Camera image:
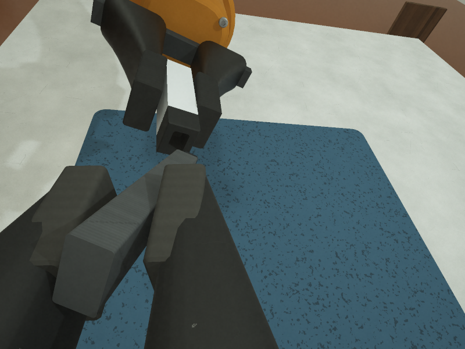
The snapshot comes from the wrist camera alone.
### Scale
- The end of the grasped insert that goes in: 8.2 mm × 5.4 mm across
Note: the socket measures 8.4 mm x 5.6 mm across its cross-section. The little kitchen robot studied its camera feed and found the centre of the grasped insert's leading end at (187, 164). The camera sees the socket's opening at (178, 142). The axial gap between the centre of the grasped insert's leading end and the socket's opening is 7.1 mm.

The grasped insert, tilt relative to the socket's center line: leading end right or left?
Right
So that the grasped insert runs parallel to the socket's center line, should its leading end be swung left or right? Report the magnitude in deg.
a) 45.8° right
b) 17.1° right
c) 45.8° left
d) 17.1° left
d
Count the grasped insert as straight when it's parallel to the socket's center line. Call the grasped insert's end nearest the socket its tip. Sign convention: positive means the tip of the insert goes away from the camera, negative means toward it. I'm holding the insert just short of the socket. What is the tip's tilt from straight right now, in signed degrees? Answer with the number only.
29.6
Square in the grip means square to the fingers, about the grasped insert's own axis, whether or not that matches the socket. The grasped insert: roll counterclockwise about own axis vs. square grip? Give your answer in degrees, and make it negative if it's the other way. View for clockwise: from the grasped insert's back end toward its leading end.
-22.5
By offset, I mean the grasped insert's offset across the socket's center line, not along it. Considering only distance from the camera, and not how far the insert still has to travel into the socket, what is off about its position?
It is too far from the camera
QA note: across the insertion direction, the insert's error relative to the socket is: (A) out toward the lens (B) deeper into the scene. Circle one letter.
B
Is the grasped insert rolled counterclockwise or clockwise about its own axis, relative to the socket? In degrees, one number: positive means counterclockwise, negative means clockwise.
4.2
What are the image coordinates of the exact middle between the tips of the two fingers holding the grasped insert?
(145, 198)
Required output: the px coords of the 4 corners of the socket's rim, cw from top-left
(174, 130), (190, 135), (181, 152), (166, 148)
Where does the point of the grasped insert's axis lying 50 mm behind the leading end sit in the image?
(105, 252)
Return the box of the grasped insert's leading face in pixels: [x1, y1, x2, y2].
[176, 150, 198, 177]
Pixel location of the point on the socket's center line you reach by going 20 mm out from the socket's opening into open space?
(181, 187)
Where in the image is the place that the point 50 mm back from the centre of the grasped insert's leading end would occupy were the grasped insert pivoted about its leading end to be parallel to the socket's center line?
(203, 330)
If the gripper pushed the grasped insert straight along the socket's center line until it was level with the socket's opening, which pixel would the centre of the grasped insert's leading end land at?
(186, 149)
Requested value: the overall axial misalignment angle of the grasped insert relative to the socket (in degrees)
33.8°
